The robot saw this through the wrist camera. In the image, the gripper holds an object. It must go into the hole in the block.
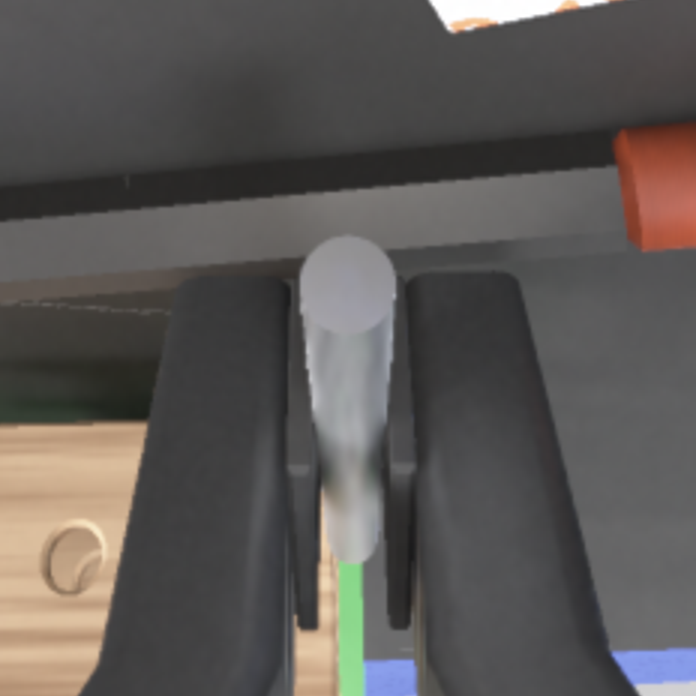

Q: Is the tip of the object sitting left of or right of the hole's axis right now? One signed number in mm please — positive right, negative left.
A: 26.2

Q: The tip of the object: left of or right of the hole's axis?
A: Right

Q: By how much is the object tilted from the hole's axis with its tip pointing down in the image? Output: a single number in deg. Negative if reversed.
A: 0.0

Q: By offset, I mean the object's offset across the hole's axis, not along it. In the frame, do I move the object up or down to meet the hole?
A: down

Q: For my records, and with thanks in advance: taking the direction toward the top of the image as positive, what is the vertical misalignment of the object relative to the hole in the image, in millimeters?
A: +1.8 mm

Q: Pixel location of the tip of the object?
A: x=352, y=534

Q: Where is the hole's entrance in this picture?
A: x=73, y=556

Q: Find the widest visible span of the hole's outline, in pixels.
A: 67 px

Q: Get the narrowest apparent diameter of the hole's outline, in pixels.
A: 54 px

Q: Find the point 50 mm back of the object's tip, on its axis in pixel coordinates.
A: x=349, y=387

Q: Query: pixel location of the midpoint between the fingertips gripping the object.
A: x=349, y=361

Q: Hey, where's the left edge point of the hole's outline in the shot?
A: x=45, y=556

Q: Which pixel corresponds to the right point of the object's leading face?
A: x=378, y=534

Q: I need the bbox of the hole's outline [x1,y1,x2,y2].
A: [45, 525, 101, 589]

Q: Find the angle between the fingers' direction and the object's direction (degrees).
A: 72.5 degrees

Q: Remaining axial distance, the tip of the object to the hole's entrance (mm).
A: Can't tell exactly from nearly end-on: about 0 to 11 mm. A look from the side would settle it.

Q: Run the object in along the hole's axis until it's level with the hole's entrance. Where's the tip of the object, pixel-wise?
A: x=352, y=534
